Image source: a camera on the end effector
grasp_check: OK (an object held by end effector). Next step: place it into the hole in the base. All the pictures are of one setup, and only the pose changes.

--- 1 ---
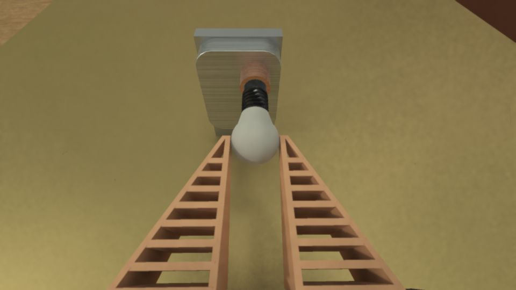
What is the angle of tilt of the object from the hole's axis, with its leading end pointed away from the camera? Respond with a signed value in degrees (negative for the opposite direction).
-7.3
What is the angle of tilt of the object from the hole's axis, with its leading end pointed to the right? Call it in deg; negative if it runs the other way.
0.0
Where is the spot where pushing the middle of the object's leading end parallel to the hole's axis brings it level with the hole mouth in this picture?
(254, 70)
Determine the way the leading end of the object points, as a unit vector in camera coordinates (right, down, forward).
[-0.01, -0.87, 0.49]

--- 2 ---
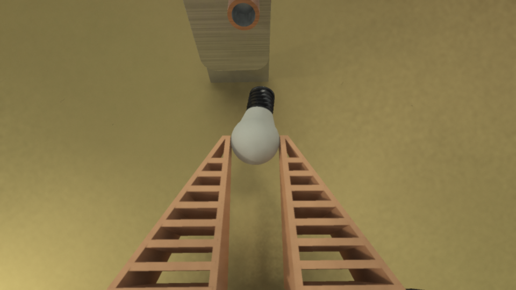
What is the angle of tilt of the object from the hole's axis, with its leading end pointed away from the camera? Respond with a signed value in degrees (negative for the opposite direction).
-0.3
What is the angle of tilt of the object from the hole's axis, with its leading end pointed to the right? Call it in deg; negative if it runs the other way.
+7.7
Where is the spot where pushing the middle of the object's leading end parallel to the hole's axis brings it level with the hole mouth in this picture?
(260, 31)
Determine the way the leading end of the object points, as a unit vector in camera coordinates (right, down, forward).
[0.12, -0.86, 0.49]

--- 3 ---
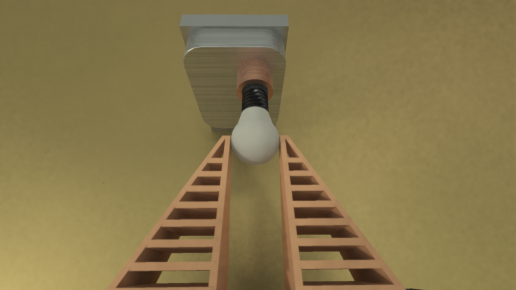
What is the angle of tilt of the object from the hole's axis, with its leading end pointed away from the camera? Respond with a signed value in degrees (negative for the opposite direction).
0.0
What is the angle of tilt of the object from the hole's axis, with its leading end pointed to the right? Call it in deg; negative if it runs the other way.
0.0
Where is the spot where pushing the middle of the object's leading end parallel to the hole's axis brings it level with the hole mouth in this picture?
(255, 92)
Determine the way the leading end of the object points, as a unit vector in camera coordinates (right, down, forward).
[-0.01, -0.87, 0.49]

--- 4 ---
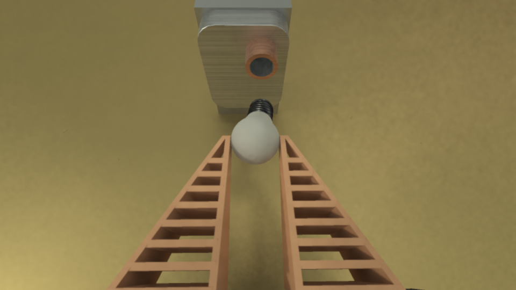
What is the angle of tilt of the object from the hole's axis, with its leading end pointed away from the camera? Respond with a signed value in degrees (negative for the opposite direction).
+20.8
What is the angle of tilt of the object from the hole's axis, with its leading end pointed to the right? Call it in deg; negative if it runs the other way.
+6.5
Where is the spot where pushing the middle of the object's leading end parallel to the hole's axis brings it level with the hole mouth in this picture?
(260, 76)
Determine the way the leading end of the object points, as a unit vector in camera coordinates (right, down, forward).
[0.11, -0.64, 0.76]

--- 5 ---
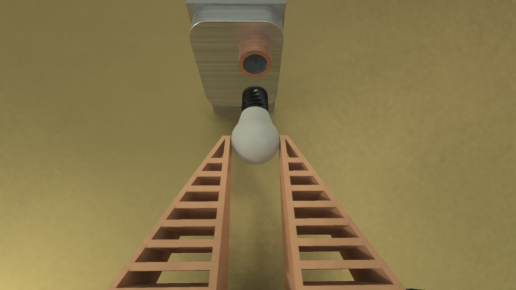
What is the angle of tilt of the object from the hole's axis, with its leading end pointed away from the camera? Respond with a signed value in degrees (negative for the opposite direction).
-0.1
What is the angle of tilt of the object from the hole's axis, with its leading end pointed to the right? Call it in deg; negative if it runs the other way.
-0.1
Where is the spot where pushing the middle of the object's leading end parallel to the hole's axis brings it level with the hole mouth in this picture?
(254, 64)
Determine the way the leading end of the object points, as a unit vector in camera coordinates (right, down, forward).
[-0.01, -0.87, 0.49]

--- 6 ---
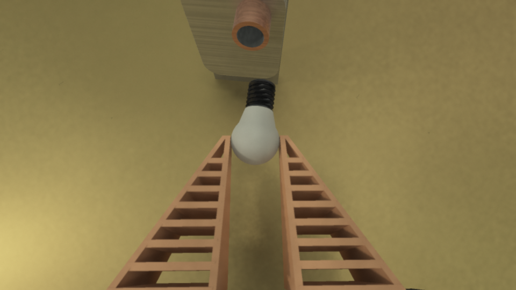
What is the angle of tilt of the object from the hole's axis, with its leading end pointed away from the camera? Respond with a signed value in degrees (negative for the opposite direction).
-6.0
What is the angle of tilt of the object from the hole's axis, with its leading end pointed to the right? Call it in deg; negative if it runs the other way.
+0.1
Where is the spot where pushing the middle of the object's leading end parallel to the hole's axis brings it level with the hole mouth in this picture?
(267, 43)
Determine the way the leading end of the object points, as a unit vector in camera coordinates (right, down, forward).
[0.12, -0.97, 0.22]

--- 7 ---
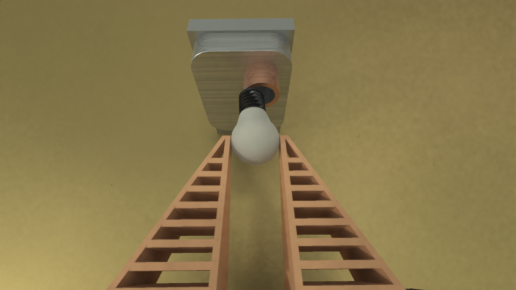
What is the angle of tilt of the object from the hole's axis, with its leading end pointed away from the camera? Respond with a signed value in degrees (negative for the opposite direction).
+2.8
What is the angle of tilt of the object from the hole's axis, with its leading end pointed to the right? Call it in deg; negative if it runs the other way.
-4.0
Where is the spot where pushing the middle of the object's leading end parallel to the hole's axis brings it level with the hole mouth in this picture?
(251, 95)
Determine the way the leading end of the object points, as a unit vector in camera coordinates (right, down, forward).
[-0.08, -0.84, 0.53]

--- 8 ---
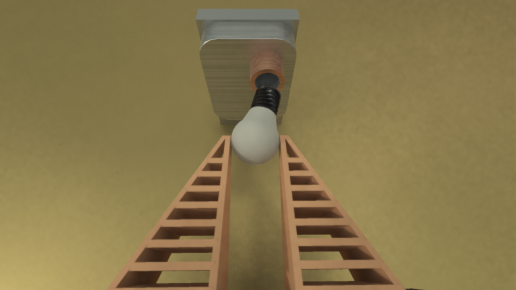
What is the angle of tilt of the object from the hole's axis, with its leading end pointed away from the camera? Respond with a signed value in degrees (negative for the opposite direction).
-1.7
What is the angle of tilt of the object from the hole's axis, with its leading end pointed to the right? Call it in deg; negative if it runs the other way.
+14.5
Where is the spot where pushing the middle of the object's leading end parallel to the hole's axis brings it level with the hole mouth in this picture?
(267, 78)
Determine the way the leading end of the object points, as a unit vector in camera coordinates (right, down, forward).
[0.24, -0.87, 0.44]
